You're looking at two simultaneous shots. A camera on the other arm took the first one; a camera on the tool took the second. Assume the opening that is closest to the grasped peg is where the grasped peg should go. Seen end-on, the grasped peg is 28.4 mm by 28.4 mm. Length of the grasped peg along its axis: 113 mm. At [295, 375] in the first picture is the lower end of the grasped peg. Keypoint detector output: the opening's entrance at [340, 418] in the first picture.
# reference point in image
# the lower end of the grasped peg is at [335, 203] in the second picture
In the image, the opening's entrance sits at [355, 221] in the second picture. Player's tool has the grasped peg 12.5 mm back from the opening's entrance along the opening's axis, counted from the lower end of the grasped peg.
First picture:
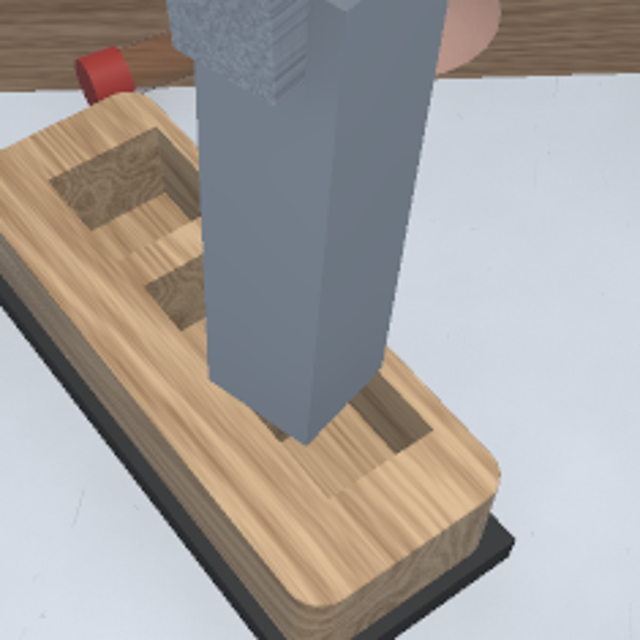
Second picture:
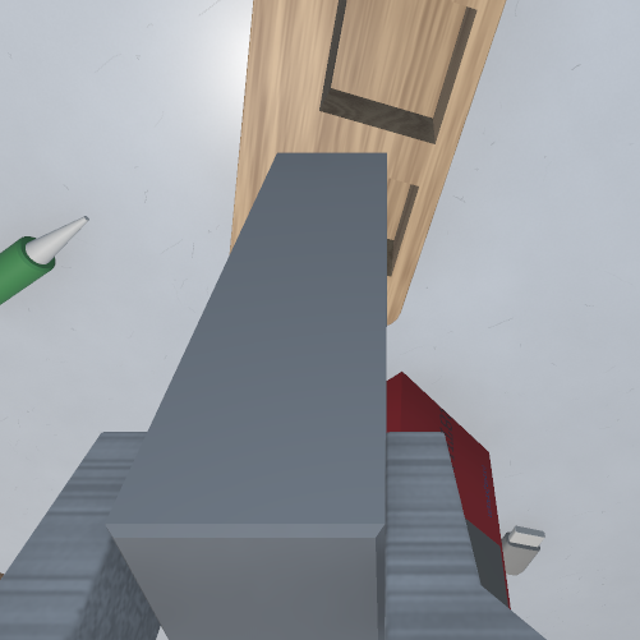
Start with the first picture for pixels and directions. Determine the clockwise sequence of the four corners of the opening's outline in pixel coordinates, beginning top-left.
[248, 406], [352, 343], [433, 430], [328, 499]
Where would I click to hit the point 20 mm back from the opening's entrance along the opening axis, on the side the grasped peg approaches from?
[344, 370]
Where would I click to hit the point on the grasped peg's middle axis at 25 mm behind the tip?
[300, 306]
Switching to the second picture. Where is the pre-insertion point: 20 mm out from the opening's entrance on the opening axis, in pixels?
[348, 251]
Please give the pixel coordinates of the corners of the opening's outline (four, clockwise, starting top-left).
[313, 157], [419, 186], [391, 276], [296, 252]
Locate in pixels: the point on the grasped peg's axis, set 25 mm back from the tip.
[327, 246]
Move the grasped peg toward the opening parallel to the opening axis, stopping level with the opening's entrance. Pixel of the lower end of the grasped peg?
[340, 186]
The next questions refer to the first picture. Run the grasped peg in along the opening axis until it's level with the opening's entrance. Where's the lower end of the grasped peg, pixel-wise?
[295, 405]
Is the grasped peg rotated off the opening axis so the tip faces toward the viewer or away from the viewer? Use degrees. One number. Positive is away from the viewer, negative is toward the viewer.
-1.5
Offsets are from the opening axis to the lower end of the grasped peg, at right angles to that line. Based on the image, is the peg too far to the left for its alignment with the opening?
Yes
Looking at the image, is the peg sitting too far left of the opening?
Yes
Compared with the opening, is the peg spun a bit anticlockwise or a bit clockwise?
anticlockwise
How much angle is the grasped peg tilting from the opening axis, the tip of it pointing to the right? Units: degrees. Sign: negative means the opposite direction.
-1.8
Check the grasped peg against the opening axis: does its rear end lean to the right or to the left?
right
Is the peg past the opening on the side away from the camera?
Yes
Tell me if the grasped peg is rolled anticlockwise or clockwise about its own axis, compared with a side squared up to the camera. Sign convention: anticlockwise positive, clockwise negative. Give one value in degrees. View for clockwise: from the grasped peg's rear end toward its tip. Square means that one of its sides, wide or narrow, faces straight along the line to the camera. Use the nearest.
-35.2
